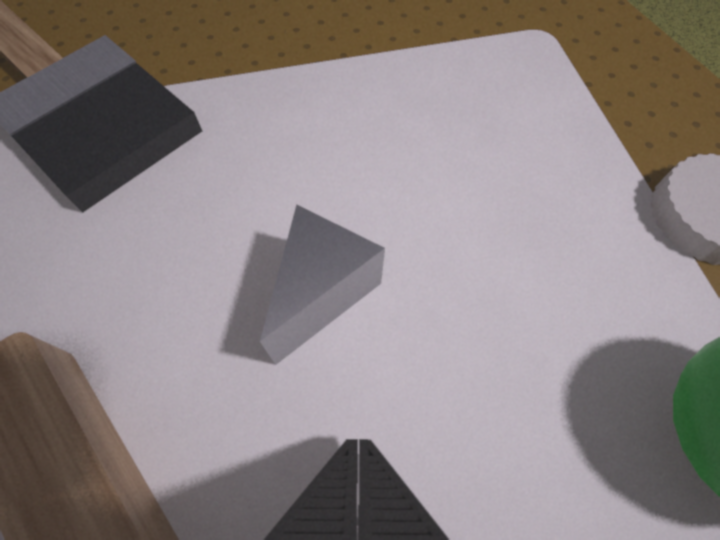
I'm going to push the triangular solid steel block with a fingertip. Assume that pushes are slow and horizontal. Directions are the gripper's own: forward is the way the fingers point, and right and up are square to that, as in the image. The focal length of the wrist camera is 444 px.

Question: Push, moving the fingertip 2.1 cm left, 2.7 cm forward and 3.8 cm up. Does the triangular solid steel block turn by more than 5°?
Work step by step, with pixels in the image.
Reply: The push goes from [358, 450] to [299, 304].
In the image, it goes mostly up.
The center of mass is at [318, 279].
The push's line passes left of the center of mass.
Pushing up, left of the center of mass, turns it clockwise.
Answer: Yes.

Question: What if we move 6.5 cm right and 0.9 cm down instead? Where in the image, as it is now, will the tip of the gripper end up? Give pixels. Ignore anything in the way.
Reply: [573, 479]

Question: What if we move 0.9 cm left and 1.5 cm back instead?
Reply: [323, 480]
